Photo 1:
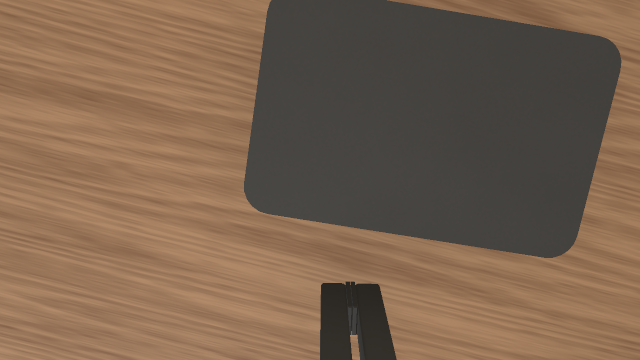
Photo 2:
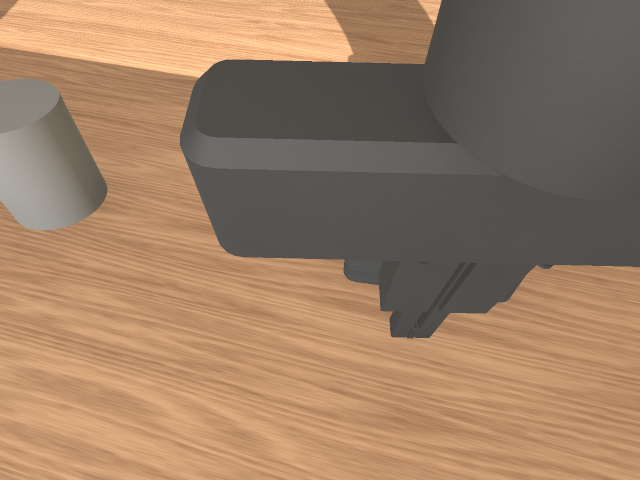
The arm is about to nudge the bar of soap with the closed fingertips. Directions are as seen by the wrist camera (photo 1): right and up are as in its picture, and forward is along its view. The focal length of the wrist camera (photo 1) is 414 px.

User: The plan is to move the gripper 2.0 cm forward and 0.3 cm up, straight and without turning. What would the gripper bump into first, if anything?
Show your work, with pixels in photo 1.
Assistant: Path of the gripper's tip: (349, 294) to (346, 272)
Height above the table: 0.7 cm to -1.3 cm
After 0.7 cm, a finger hits the table at (351, 298).
Answer: The table

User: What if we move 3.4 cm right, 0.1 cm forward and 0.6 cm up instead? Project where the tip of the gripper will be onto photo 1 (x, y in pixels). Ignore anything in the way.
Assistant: (451, 275)

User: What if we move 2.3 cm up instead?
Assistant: (349, 226)
